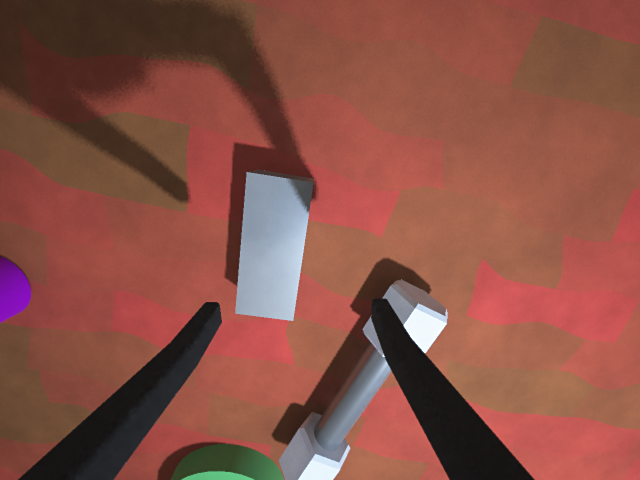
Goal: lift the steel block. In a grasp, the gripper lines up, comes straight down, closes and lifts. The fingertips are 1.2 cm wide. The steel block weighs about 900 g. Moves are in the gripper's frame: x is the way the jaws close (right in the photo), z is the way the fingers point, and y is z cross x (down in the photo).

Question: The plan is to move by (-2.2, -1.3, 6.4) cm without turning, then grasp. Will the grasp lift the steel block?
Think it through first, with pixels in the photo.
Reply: Open fingertips: (216, 244) and (321, 242)
Their height above the table: 2.2 cm
Way in: clear.
The fingers overlap it by 0.9 cm from their tips.
Width at the pads: 4.0 cm
Once gripped, the pads press on it about 10° from head-on.
Weight: about 900 g
Center of mass: (275, 245), 0.3 cm horizontally from the middle of where it's gripped
The pads can hold that.
Answer: Yes

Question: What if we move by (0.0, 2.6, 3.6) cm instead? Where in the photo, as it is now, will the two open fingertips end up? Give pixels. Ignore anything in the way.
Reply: (244, 320) and (358, 318)

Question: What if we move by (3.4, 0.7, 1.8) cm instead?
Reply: (298, 304) and (428, 302)
